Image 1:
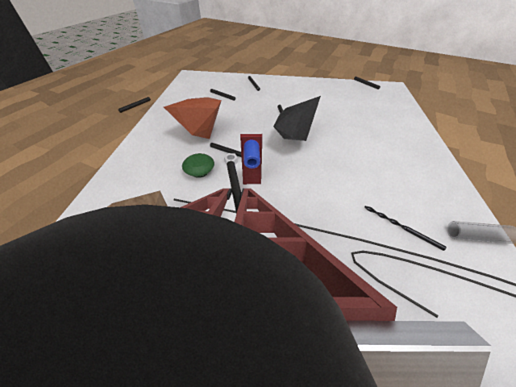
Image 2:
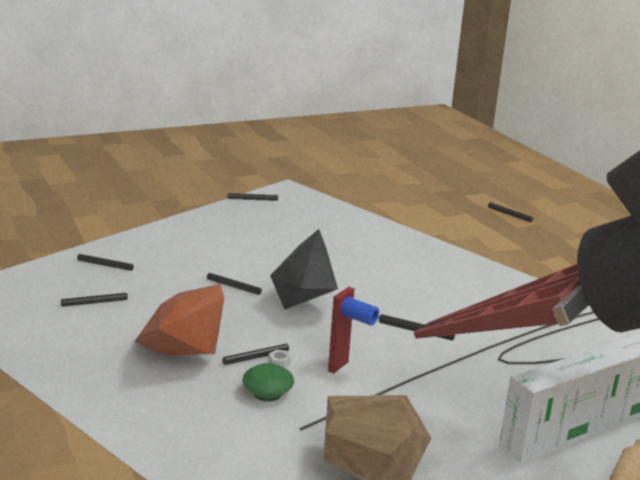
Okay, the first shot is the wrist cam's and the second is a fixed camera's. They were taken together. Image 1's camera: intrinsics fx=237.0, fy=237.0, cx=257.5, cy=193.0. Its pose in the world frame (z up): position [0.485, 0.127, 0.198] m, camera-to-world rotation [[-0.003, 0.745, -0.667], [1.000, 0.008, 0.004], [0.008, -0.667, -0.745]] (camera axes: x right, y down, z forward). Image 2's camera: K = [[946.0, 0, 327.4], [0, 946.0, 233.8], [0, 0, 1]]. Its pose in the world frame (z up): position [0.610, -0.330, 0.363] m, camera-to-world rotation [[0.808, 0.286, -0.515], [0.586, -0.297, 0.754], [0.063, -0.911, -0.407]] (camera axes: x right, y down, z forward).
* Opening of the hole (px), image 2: (374, 316)
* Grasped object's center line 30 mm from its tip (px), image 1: (236, 192)
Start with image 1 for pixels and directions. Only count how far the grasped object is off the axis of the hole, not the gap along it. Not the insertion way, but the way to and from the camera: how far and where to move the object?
9 mm farther from the camera
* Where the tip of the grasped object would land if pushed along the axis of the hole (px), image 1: (231, 152)
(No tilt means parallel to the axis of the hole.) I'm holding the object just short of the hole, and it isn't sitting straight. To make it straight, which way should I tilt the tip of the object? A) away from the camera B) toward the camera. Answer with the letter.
B
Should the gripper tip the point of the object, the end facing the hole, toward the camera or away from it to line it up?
Toward the camera
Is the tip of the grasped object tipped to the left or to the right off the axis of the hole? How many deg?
Left, 10°
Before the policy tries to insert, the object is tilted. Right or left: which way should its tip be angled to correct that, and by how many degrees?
Right, 10 degrees
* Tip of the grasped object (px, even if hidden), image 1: (230, 163)
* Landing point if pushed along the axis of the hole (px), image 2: (362, 312)
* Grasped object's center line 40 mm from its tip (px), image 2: (442, 333)
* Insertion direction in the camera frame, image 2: [-0.83, -0.27, 0.48]
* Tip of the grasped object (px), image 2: (379, 318)
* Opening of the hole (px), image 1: (252, 162)
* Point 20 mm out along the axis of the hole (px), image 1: (252, 180)
